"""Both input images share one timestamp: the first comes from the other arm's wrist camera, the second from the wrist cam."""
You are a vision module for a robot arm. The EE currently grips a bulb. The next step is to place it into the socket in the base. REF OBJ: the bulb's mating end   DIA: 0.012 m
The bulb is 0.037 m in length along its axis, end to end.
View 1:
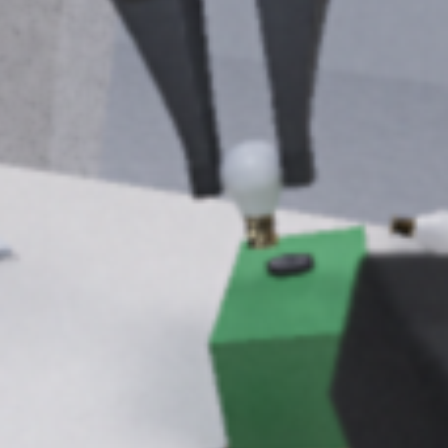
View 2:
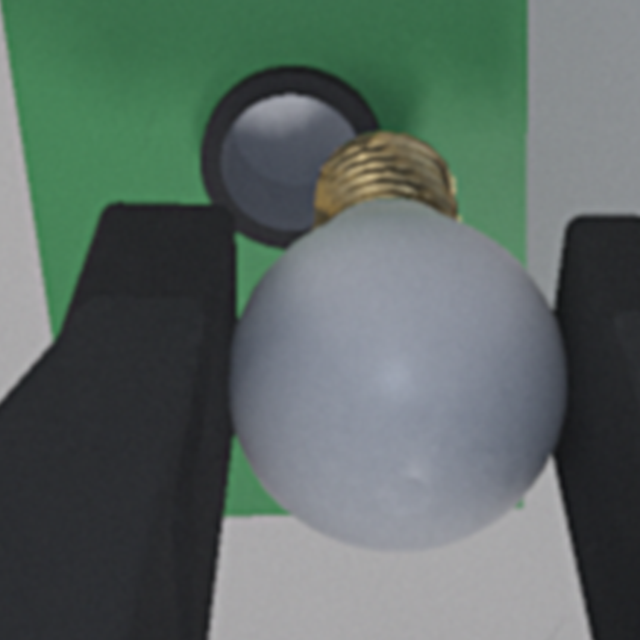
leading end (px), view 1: [263, 246]
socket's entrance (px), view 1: [289, 260]
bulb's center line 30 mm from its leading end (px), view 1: [251, 162]
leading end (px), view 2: [384, 190]
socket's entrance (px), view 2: [291, 164]
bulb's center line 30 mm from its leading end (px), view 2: [398, 418]
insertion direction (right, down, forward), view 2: [0.03, -0.38, 0.92]
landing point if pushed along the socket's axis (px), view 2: [382, 166]
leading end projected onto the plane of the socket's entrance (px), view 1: [266, 263]
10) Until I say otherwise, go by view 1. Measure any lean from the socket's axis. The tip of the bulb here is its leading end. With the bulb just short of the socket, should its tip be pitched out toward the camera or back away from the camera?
Back away from the camera
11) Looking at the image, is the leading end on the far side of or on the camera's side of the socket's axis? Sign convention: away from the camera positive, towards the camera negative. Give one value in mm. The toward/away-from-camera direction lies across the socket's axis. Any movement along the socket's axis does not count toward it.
1.5
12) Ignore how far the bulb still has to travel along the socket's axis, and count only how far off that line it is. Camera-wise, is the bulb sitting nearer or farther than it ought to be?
farther
